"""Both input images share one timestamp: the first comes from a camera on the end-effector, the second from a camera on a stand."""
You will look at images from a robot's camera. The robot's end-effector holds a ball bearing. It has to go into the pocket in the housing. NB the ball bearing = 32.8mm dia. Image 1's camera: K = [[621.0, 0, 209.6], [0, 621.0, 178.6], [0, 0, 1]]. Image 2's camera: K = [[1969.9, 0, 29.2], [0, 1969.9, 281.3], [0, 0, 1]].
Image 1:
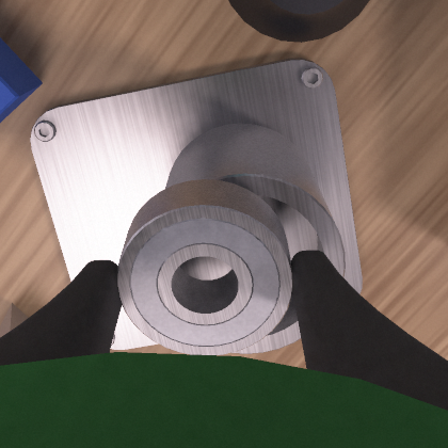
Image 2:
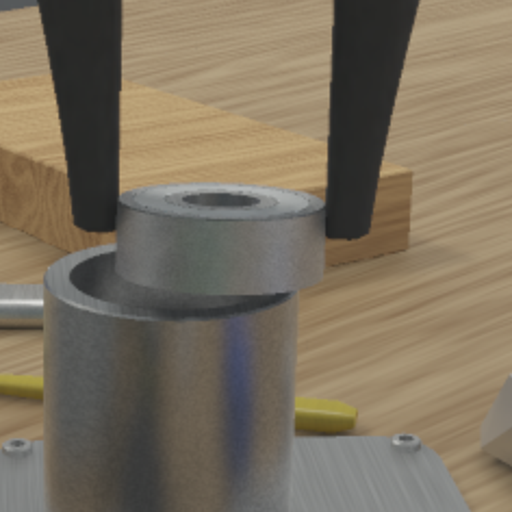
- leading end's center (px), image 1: (206, 253)
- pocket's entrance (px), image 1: (245, 269)
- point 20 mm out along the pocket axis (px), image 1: (249, 319)
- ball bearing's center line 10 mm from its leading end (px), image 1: (205, 280)
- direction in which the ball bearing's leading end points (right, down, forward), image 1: [0.02, -0.40, 0.92]
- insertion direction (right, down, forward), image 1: [0.02, -0.30, 0.95]
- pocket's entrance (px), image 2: (170, 276)
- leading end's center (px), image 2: (218, 271)
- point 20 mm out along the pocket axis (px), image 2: (173, 157)
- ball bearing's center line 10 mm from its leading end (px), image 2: (220, 209)
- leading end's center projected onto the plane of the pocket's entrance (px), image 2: (218, 288)
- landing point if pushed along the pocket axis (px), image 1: (206, 248)
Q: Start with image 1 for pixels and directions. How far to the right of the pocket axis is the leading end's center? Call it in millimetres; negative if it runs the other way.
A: -8.0
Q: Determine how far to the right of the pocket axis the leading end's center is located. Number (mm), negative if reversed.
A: -8.0
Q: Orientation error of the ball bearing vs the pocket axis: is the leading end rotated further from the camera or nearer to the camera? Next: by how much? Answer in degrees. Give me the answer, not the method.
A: nearer, 6 degrees
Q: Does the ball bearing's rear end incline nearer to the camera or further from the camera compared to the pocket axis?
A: further
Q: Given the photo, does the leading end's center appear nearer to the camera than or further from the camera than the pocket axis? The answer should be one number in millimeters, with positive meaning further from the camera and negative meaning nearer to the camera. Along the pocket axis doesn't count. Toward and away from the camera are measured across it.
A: -4.7
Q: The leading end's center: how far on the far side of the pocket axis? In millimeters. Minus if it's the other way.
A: -4.7
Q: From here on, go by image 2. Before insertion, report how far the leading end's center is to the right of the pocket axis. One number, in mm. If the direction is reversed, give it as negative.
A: 7.6
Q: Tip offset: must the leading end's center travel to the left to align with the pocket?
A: yes
